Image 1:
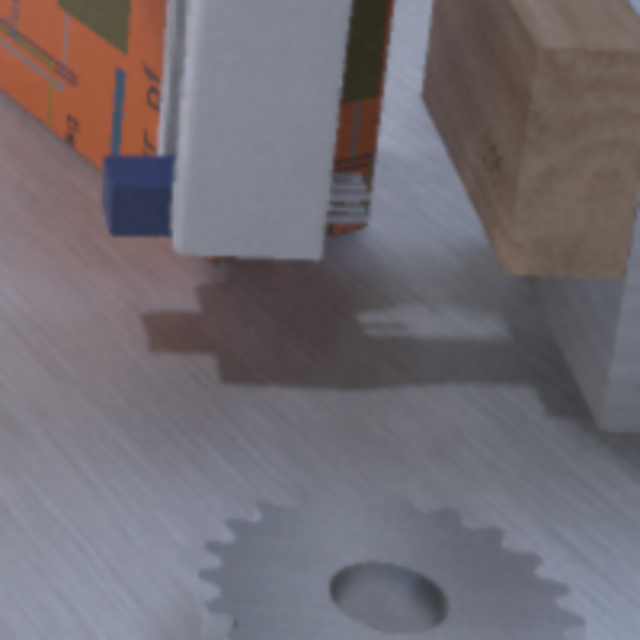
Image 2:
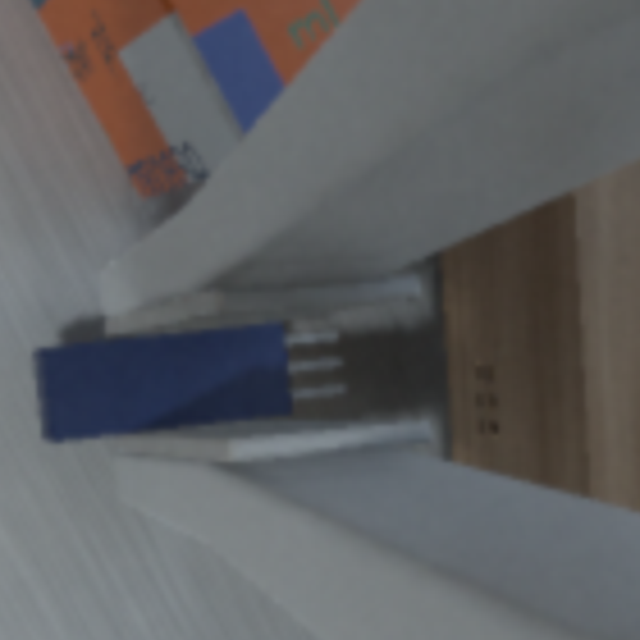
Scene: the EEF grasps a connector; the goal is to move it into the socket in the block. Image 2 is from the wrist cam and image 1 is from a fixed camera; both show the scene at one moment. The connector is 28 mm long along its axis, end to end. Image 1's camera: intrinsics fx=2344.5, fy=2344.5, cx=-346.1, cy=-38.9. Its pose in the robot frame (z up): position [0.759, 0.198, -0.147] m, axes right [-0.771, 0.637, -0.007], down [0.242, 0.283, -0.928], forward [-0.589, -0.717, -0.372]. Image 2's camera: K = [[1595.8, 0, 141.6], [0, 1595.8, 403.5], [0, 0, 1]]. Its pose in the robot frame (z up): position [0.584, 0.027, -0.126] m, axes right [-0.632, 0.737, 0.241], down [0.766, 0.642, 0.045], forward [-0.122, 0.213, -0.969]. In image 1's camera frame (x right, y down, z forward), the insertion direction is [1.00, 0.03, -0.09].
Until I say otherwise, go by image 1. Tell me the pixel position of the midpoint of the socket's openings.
[490, 160]
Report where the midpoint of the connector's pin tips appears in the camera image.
[364, 197]
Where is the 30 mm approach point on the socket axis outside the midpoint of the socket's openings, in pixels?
[206, 150]
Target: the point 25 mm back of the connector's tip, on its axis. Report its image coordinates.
[135, 195]
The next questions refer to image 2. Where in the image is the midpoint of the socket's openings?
[485, 400]
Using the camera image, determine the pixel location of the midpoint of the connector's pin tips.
[335, 362]
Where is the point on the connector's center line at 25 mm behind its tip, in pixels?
[77, 391]
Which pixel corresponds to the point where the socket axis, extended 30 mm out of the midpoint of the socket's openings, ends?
[172, 428]
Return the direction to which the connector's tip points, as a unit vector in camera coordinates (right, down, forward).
[0.97, -0.11, 0.21]
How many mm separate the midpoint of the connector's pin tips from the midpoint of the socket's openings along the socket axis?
12 mm
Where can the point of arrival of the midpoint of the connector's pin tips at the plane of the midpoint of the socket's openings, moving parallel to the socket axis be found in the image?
[450, 352]
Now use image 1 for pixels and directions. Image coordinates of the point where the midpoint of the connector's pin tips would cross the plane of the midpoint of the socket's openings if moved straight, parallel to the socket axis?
[473, 201]
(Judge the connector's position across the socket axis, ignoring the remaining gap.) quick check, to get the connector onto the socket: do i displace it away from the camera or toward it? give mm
toward the camera, 7 mm
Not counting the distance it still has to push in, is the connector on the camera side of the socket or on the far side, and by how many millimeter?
On the far side, 7 mm.
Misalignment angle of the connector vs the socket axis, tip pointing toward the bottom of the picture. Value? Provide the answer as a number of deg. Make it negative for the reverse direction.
-1.8
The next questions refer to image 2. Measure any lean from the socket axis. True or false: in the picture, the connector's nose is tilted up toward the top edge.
True
